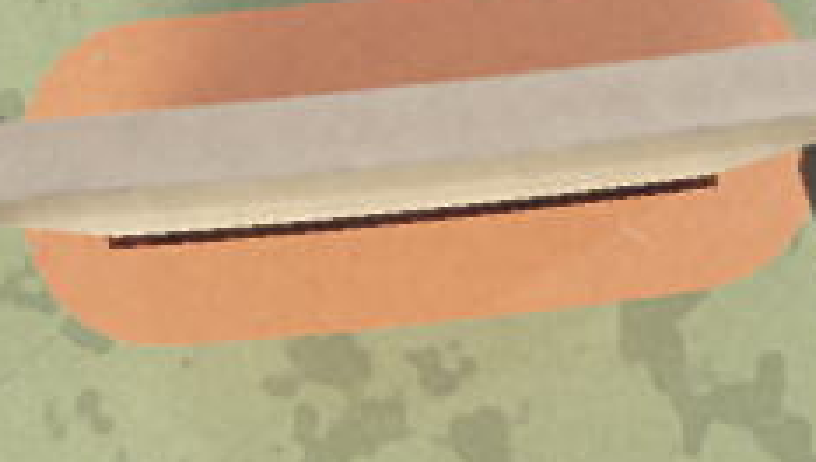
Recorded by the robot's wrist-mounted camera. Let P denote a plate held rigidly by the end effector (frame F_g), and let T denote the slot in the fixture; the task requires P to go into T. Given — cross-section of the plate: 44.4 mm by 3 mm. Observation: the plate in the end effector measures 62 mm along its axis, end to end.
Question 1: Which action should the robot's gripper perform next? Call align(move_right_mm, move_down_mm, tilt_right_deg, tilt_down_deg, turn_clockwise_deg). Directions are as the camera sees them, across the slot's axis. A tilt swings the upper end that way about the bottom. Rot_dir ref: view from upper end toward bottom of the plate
align(0.0, 0.0, 0, 0, 0)

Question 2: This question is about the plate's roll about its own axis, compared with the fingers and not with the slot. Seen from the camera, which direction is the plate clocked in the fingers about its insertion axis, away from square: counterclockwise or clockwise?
counterclockwise

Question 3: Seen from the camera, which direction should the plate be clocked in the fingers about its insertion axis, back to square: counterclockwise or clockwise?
clockwise
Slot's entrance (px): x=411, y=190
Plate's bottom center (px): x=411, y=189
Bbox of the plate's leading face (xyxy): [112, 135, 708, 235]
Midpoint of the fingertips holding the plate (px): x=407, y=154

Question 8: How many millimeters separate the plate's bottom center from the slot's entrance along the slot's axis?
Hard to tell when looking along the axis: about 0 to 6 mm. A look from the side would help.
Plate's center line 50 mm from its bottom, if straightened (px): x=413, y=142
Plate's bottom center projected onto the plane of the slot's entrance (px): x=410, y=190
